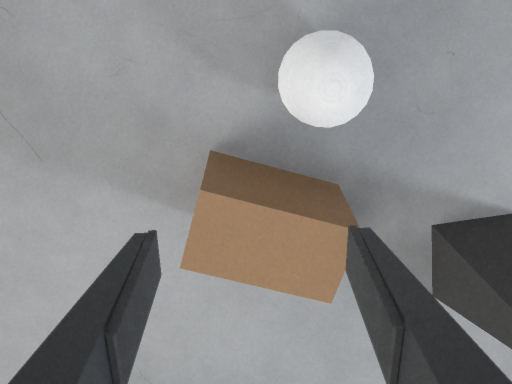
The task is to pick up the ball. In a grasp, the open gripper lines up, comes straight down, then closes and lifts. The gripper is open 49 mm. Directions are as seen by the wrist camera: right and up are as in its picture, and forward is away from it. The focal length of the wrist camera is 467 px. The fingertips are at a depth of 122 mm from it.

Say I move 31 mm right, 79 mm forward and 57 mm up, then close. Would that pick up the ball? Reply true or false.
true
